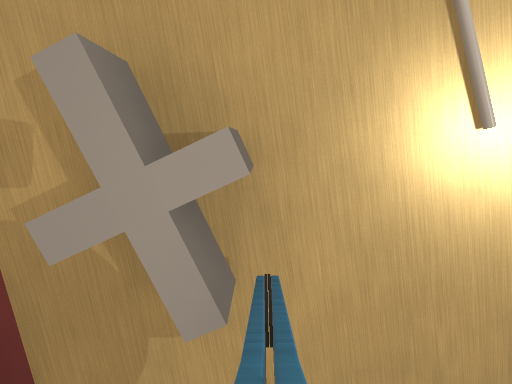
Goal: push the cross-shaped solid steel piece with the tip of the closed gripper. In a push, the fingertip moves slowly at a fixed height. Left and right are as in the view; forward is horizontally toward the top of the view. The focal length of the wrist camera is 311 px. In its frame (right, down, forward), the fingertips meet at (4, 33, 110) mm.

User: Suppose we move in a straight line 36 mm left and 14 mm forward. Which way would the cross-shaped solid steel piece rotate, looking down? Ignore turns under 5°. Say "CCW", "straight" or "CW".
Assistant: CW

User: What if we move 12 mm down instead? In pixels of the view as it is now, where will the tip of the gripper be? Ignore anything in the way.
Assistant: (267, 270)

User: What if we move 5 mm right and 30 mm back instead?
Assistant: (281, 362)

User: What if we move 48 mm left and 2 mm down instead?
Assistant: (135, 281)

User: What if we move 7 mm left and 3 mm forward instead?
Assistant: (249, 276)
